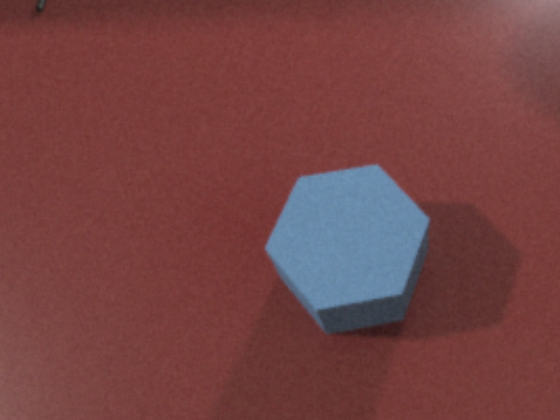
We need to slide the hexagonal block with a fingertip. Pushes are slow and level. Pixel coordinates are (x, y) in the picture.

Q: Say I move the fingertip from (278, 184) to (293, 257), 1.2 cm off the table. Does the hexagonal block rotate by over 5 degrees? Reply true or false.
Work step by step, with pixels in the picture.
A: In the picture, it goes mostly down.
The center of mass is at (351, 250). Projected to the push's height, it's at (353, 255).
The push's line passes left of the center of mass.
Pushing down, left of the center of mass, turns it counterclockwise.
Answer: true
